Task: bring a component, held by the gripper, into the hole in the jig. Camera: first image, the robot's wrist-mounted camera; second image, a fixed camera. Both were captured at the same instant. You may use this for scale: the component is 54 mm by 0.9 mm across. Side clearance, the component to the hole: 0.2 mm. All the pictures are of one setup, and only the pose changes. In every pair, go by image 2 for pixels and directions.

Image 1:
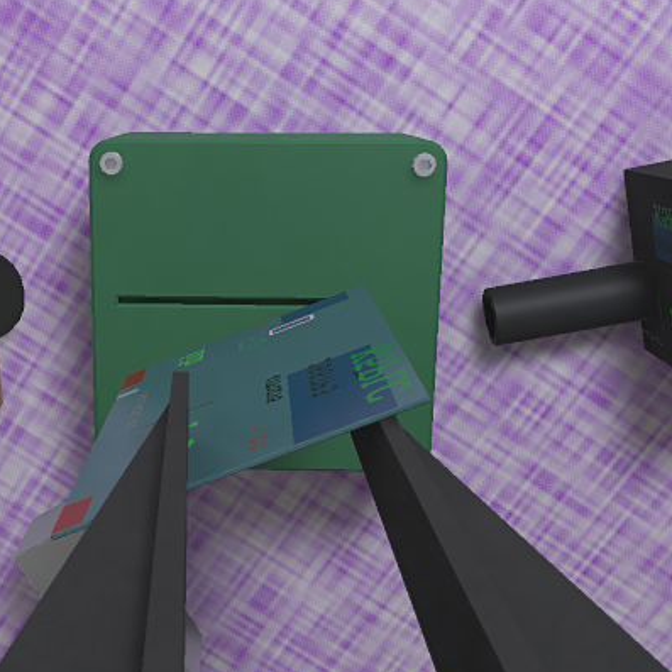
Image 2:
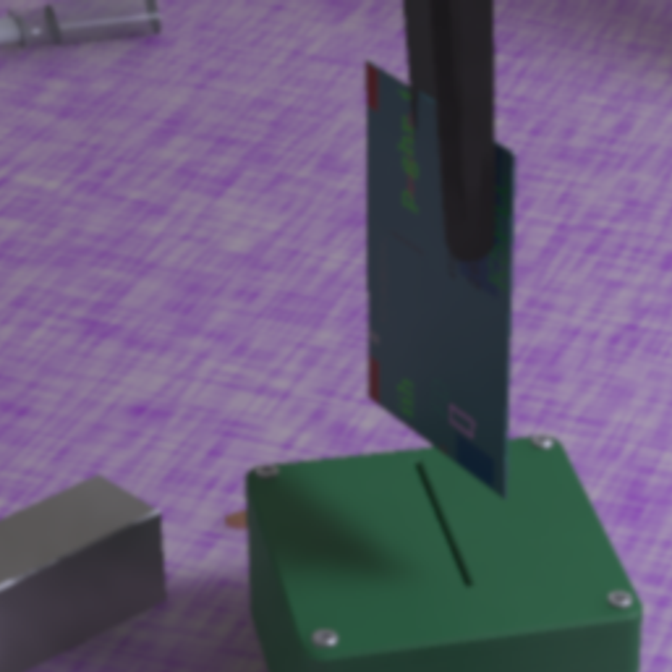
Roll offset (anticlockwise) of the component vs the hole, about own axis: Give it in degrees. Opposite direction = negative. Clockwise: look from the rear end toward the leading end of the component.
22
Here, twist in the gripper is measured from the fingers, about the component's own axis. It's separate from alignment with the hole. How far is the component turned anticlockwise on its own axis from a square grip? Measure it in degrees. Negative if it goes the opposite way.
22
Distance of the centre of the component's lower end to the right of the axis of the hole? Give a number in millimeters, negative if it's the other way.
-1
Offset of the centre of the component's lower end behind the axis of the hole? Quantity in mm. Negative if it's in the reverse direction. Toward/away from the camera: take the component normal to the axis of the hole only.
-3
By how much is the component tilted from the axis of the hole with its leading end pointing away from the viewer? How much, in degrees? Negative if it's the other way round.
-1
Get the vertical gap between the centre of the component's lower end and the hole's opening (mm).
22

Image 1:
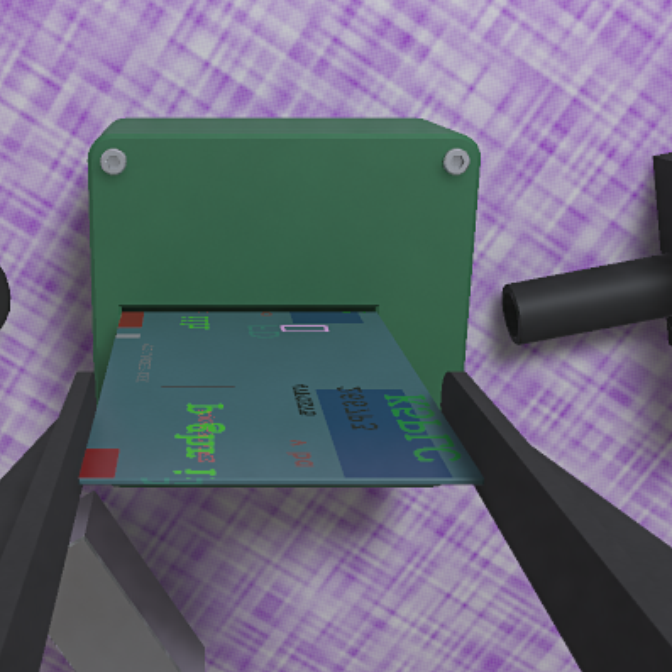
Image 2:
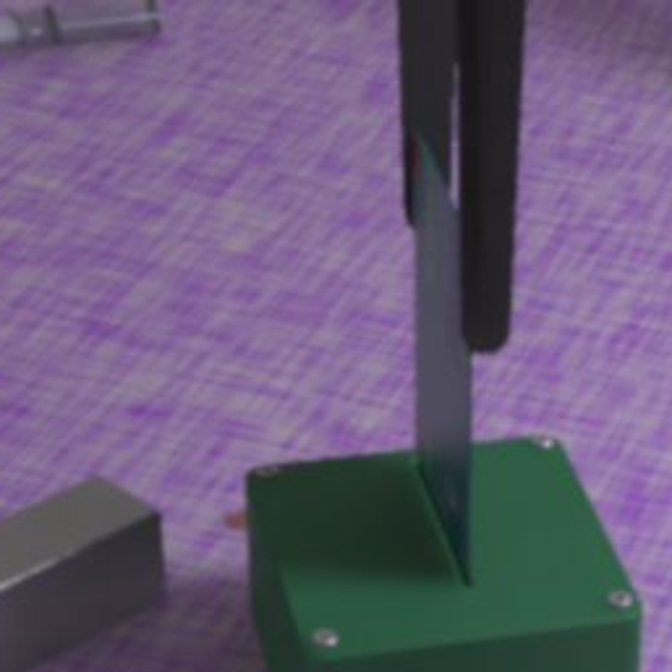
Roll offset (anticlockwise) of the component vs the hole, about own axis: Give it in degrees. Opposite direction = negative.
0
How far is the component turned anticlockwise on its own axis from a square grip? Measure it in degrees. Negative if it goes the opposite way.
0
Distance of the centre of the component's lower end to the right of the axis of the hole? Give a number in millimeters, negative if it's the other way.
0
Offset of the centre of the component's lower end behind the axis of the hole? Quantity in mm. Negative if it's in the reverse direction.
0
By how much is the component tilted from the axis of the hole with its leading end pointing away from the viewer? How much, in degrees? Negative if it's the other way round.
0
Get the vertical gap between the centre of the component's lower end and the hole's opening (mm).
3
